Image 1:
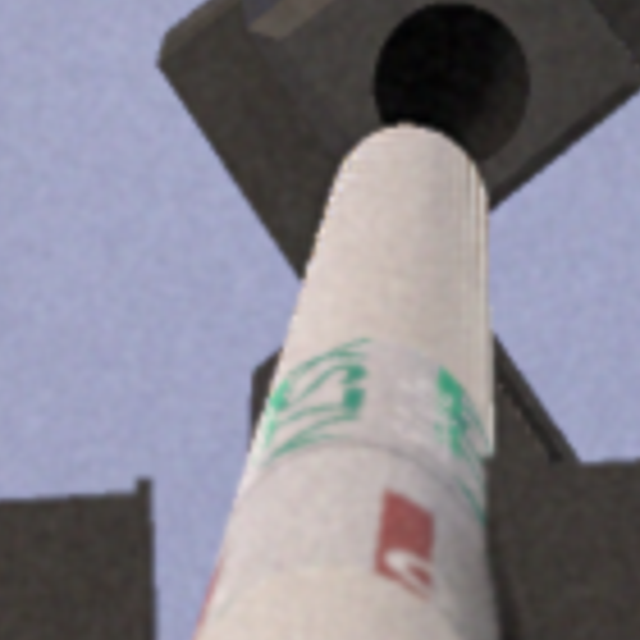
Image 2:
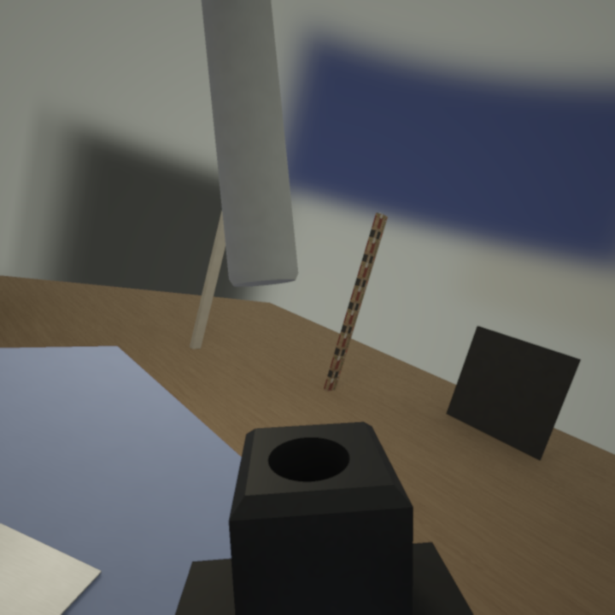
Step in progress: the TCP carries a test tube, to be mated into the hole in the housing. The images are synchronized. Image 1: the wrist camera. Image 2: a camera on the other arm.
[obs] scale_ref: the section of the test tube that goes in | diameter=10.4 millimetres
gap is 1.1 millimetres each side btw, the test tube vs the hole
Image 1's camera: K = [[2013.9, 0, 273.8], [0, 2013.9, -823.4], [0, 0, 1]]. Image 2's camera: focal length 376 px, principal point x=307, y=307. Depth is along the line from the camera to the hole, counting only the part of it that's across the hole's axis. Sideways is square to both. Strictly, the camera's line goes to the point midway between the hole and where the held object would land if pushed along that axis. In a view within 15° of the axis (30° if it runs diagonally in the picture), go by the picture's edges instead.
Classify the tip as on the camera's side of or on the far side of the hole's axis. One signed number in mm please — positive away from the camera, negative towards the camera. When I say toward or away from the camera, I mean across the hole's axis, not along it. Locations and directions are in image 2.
+3.1
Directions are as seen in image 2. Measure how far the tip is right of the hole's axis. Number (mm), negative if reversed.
-5.5
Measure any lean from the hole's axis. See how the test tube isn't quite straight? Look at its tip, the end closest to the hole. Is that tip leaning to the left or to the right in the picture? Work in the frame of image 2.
Right
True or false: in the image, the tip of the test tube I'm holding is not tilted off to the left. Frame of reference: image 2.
True
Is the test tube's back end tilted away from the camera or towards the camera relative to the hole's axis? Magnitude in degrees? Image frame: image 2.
away, 9 degrees
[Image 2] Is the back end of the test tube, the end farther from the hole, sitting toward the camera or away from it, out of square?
Away from it
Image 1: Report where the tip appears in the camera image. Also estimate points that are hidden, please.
x=409, y=208
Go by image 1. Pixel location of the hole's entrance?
x=451, y=84
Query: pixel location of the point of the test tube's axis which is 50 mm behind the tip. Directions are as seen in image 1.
x=372, y=481
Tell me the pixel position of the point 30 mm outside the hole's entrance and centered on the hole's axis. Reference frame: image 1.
x=511, y=211
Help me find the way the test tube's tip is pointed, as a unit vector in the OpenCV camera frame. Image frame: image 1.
[0.10, 0.26, 0.96]
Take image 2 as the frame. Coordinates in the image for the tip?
x=264, y=283
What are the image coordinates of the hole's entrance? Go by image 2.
x=308, y=457
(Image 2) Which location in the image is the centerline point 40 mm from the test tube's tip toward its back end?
x=238, y=19
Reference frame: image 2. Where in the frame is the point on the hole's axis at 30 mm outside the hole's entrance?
x=301, y=260
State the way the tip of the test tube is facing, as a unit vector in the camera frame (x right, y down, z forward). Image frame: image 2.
[0.10, 0.99, -0.01]
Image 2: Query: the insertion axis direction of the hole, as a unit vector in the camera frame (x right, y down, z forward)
[0.03, 0.99, 0.15]
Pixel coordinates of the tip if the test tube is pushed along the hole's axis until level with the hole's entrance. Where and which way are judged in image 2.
x=273, y=449
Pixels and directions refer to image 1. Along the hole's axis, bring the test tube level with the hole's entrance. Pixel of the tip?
x=372, y=95
